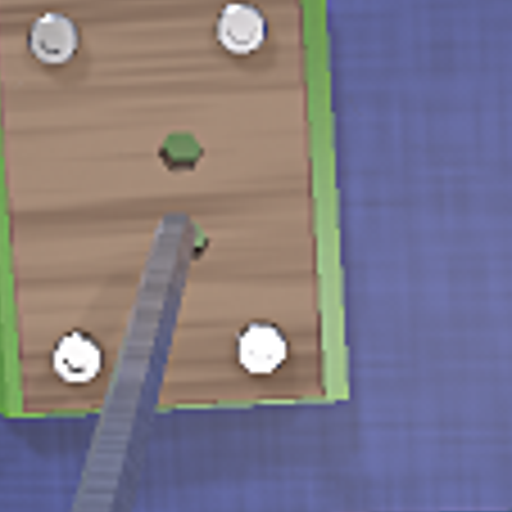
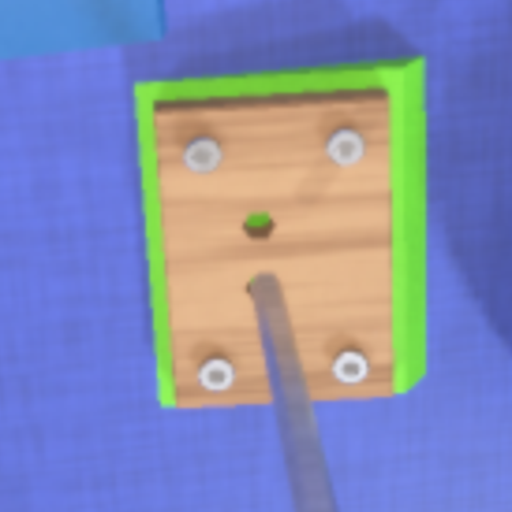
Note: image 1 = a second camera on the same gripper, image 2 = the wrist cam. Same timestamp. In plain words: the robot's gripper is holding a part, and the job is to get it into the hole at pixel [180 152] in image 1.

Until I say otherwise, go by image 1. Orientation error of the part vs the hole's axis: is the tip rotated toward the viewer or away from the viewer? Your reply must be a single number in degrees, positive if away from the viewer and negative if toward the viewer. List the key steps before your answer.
If it were straight, the part would be seen about 19° from end-on
It's seen about 22° from end-on
Its back end leans 22 - 19 = 3° away from the viewer, so its tip points toward the viewer
Final answer: -3
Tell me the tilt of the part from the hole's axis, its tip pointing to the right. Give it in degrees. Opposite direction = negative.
+1
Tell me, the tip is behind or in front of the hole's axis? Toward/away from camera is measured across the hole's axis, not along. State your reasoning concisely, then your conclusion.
Image 1: tip at (176, 229), hole at (180, 152)
Image 2: tip at (265, 284), hole at (261, 288)
Let g be the gap along the axis, d the offset away from image 1's camera, and s the offset to the right in image 1
s ≈ 1.0 mm
In image 1 it looks 6.5 mm out along the axis: 0.28 g + 0.96 d - 0.01 s = 6.5
In image 2 it looks -0.4 mm out along the axis: 0.48 g - 0.84 d - 0.28 s = -0.4
Solving: g = 7.7 mm, d = 4.5 mm
Final answer: Behind
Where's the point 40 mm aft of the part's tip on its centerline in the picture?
(115, 459)
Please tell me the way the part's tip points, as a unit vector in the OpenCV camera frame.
[0.04, -0.15, 0.99]
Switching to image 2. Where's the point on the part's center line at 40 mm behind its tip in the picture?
(310, 484)
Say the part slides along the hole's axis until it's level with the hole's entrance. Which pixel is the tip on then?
(261, 254)
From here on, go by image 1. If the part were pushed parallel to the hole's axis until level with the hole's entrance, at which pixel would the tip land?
(181, 202)
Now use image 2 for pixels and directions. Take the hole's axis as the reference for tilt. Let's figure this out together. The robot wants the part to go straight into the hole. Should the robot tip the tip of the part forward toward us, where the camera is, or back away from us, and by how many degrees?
Forward toward us, 3 degrees.
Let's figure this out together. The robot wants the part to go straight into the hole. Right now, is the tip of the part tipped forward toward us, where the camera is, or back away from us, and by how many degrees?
Back away from us, 3 degrees.
